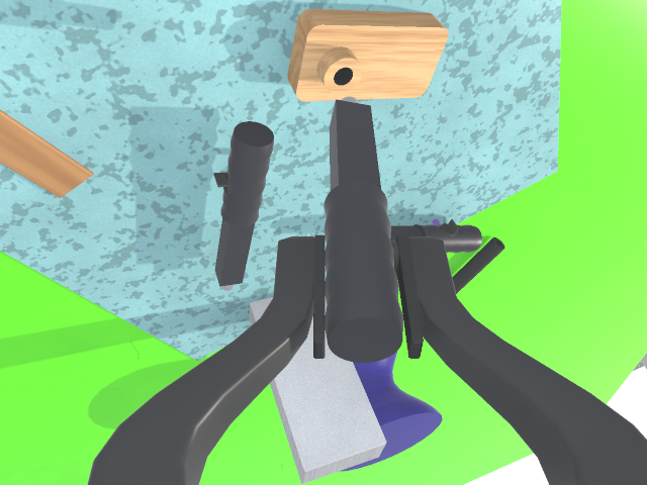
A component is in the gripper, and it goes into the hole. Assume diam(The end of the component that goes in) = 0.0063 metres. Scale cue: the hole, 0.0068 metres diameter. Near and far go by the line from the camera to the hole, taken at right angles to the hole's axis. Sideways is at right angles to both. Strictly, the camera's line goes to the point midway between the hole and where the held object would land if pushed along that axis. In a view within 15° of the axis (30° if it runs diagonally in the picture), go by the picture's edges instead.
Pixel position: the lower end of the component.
[348, 105]

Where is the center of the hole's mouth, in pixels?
[343, 76]

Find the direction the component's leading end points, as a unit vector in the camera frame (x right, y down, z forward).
[0.00, -0.68, 0.73]

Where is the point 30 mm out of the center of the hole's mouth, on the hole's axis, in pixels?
[379, 134]

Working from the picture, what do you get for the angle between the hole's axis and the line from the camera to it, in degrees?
41

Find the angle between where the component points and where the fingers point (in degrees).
0

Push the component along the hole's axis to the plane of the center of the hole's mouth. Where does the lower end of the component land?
[328, 71]

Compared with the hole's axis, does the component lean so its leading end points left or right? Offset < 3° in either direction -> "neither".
right

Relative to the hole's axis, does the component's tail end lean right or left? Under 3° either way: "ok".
left

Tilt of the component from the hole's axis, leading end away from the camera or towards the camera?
away

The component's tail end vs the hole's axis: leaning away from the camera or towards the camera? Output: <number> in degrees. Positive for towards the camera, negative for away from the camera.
18

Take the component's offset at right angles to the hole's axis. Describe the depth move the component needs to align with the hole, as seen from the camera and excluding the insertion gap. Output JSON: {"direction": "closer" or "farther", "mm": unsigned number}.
{"direction": "farther", "mm": 5.2}

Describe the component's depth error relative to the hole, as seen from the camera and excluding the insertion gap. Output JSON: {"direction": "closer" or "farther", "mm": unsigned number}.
{"direction": "closer", "mm": 5.2}
